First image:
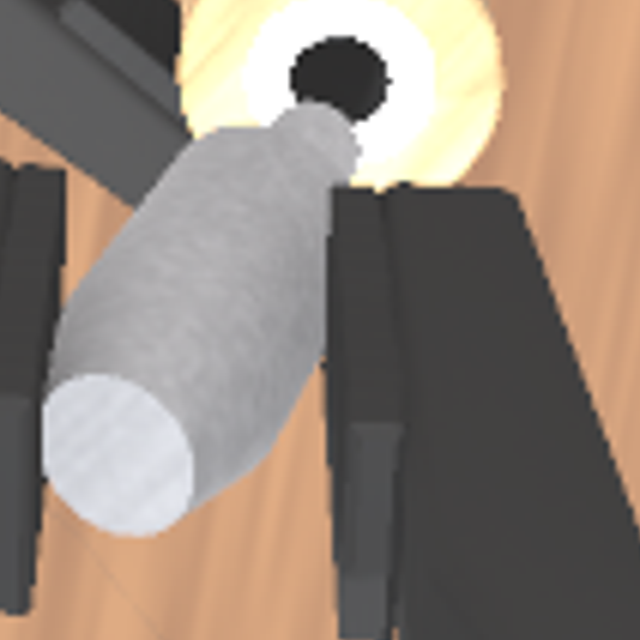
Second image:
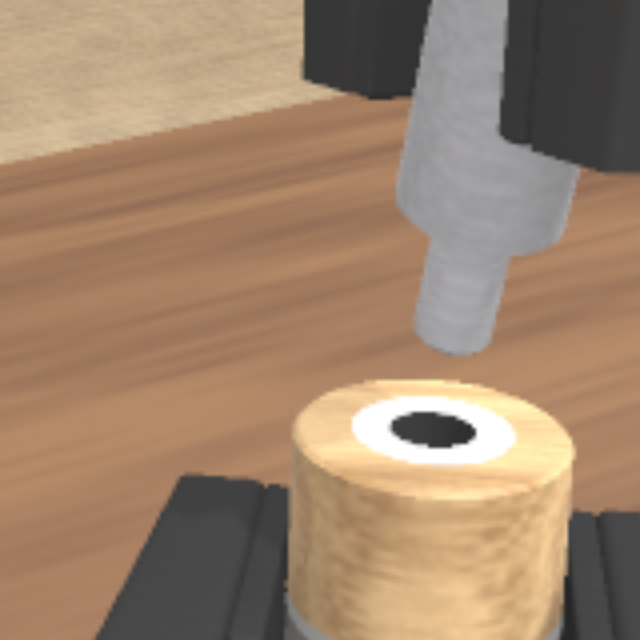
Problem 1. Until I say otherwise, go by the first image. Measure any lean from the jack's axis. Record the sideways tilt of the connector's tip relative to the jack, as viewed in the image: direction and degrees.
Right, 17.4°
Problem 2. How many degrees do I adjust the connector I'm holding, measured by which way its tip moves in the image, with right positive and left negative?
-17.4°
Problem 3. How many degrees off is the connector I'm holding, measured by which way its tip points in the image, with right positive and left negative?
17.4°
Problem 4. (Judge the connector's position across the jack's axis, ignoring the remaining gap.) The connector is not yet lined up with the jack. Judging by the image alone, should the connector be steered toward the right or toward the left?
Toward the right
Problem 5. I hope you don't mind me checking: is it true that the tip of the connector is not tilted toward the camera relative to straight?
Yes
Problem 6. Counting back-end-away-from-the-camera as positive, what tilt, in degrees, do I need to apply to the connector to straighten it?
6.3 degrees
